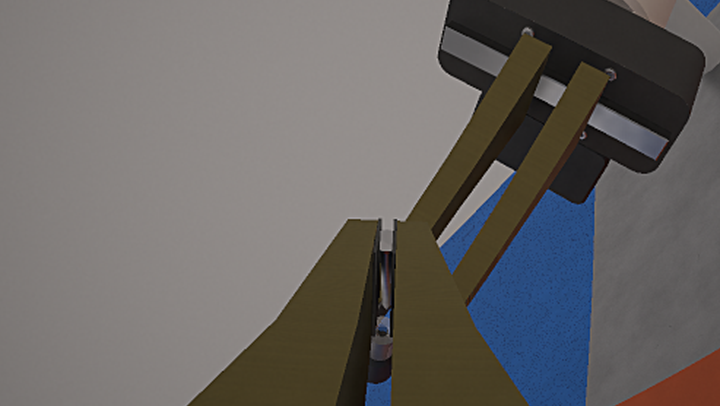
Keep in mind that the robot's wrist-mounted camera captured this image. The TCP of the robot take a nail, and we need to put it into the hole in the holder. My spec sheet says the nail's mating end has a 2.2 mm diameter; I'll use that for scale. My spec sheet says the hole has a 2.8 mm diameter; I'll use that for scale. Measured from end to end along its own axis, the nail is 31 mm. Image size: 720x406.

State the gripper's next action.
Tilt the nail's tail end 5° right, pivoting on its tip. Move the nail 2.2 mm closer to the camera. Then push it straight in.
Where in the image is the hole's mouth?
[382, 330]
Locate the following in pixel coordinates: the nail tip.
[386, 308]
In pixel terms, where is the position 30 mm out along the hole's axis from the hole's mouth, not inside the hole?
[395, 274]
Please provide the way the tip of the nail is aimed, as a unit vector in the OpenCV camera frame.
[-0.06, 0.63, 0.77]
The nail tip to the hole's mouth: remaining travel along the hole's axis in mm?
8.3 mm
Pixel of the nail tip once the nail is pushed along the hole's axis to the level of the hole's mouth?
[383, 322]
